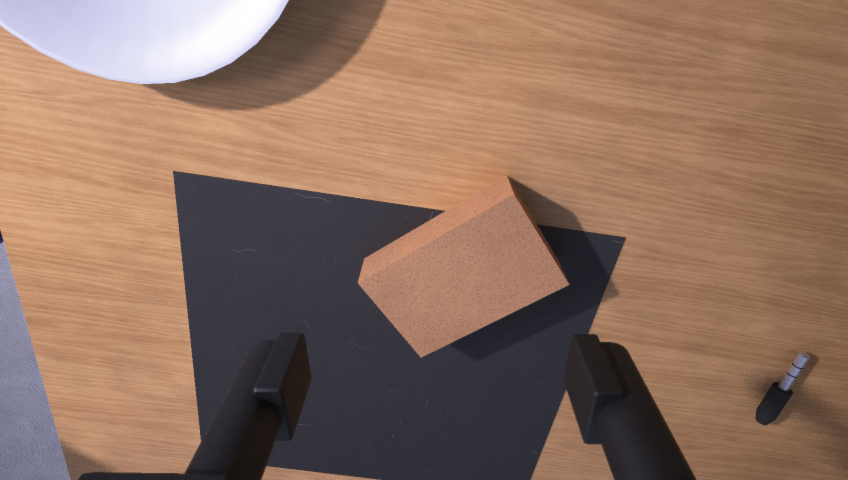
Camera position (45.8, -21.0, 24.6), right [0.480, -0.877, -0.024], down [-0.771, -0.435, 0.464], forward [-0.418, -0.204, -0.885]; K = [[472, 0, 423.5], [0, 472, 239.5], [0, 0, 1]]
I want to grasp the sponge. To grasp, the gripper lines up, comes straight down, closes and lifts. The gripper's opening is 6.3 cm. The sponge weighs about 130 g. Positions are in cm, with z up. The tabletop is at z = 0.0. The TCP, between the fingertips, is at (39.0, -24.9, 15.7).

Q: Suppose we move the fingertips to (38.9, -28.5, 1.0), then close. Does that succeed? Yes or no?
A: No
